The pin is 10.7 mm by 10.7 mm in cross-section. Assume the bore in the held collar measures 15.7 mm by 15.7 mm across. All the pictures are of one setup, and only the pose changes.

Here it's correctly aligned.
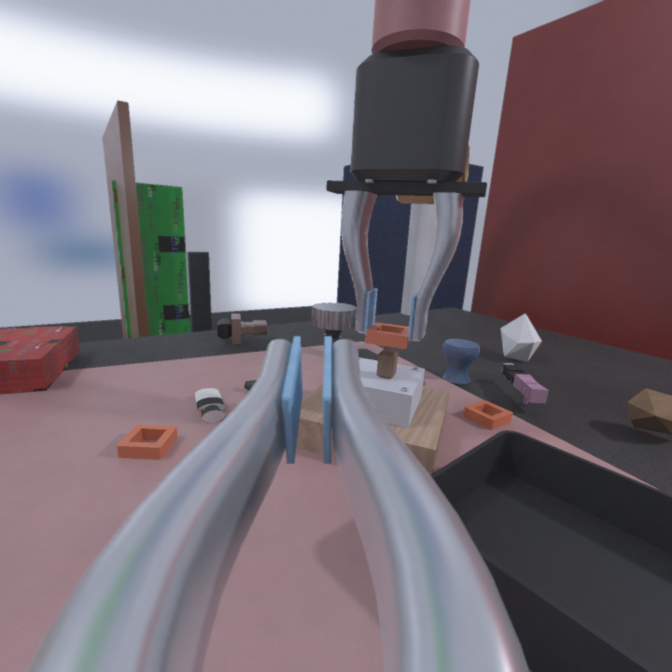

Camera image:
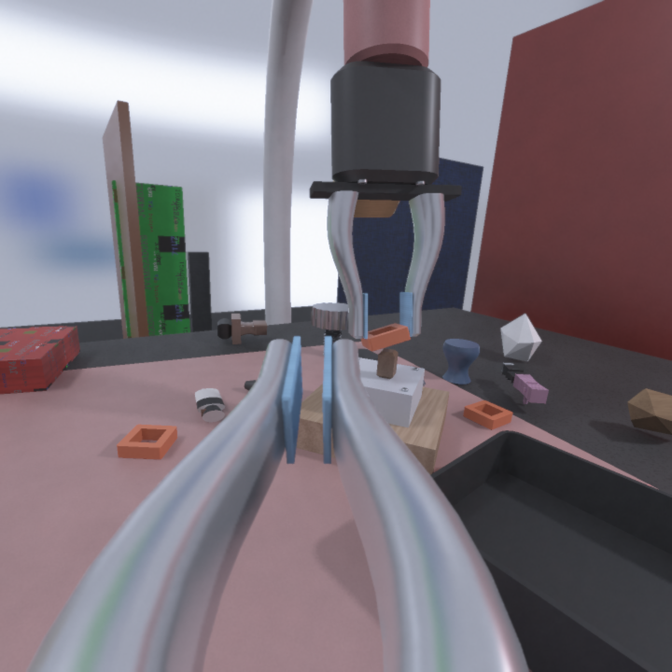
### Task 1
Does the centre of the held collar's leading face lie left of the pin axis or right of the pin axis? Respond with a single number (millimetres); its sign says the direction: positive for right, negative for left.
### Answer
-2
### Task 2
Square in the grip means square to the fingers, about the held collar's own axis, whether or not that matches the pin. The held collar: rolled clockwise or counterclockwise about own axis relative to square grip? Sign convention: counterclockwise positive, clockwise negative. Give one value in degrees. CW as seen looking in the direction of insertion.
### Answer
-1
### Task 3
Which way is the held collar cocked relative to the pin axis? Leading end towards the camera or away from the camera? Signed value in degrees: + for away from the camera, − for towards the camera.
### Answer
-3
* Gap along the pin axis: 6 mm

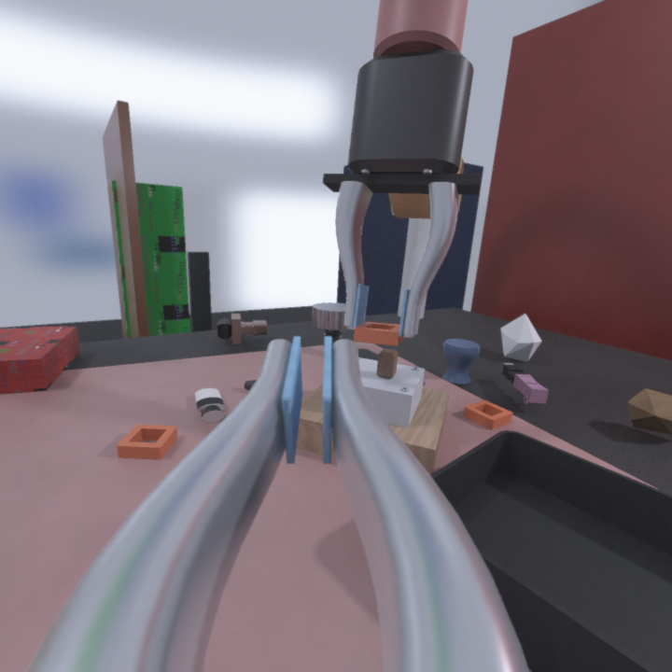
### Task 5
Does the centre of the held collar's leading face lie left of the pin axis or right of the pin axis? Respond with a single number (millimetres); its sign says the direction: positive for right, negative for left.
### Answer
-6
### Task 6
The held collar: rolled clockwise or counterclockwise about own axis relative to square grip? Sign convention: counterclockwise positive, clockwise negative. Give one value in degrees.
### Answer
0
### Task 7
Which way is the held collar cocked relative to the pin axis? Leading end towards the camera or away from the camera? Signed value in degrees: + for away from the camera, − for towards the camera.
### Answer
-4
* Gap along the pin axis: 10 mm

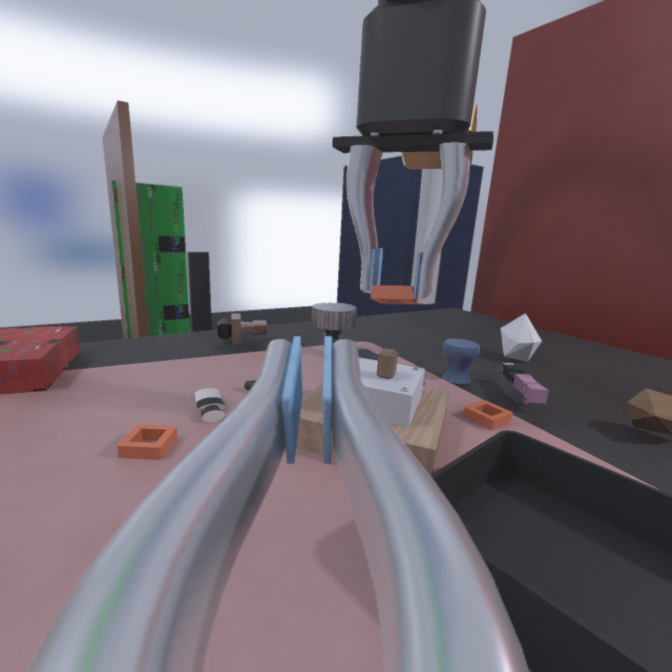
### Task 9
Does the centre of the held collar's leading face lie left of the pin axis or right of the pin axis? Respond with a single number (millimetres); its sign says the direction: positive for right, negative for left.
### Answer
1
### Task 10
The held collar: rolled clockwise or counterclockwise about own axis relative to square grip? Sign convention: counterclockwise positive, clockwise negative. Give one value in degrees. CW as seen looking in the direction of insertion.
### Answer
-1
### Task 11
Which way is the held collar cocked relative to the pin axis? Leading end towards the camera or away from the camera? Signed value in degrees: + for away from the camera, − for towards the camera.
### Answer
-16
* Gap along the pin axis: 31 mm
